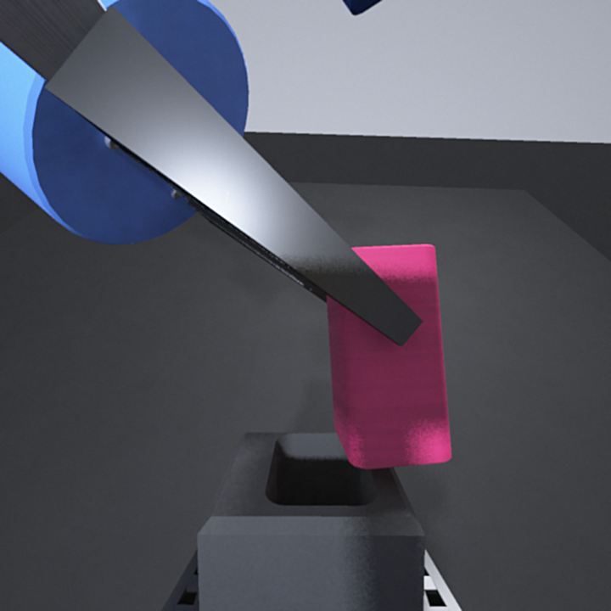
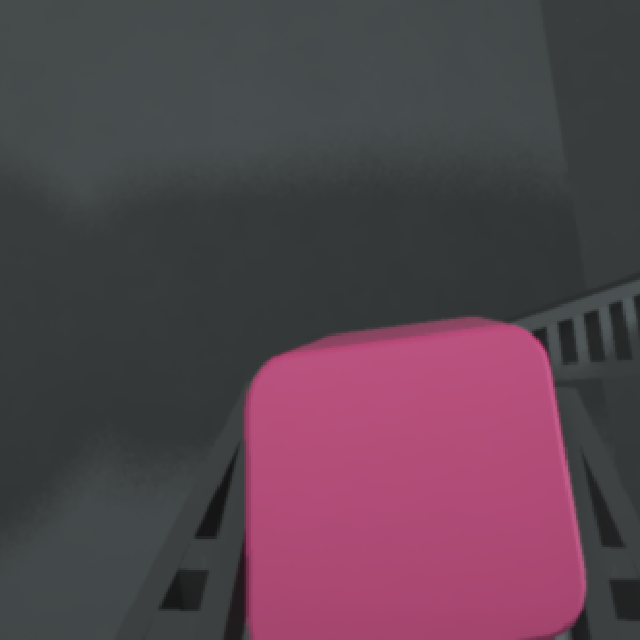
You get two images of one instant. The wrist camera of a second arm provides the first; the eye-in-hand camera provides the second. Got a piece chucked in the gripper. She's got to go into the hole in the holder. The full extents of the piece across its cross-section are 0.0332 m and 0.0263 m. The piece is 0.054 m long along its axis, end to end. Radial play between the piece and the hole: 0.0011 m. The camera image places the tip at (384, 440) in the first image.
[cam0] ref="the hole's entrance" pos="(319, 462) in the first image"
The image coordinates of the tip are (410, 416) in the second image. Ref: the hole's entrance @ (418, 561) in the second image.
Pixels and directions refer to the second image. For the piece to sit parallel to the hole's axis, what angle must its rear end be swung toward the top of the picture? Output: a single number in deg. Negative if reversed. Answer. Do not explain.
3
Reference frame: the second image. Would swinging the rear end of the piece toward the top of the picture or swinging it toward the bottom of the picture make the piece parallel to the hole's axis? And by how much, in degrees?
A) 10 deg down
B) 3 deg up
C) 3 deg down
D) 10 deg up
B
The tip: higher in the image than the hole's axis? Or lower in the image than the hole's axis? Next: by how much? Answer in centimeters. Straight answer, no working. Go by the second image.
1.93 cm higher
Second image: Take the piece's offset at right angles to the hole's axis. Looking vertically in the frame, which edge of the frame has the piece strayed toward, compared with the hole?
The top edge
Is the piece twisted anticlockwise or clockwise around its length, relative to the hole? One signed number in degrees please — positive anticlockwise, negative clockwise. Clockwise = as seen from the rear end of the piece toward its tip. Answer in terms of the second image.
4
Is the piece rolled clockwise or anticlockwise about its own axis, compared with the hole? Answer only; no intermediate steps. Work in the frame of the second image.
anticlockwise
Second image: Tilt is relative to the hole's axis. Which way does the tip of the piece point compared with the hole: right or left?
Right
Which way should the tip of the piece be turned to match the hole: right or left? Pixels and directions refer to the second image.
Left
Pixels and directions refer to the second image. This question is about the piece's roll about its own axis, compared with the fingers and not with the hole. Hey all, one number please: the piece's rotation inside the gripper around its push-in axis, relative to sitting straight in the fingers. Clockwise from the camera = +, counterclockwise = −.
-8°
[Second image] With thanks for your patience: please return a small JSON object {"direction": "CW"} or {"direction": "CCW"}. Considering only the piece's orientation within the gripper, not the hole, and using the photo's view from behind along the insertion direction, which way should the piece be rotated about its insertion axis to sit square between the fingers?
{"direction": "CW"}
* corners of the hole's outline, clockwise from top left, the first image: (277, 433), (358, 433), (382, 506), (261, 505)
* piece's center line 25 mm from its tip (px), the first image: (379, 355)
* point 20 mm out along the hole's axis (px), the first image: (319, 396)
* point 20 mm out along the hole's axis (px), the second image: (435, 594)
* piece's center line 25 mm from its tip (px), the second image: (409, 441)
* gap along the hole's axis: 0.61 cm
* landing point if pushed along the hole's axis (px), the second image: (406, 414)
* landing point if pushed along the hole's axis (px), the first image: (384, 460)
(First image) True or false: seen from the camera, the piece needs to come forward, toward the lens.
True
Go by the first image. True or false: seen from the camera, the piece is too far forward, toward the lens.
False
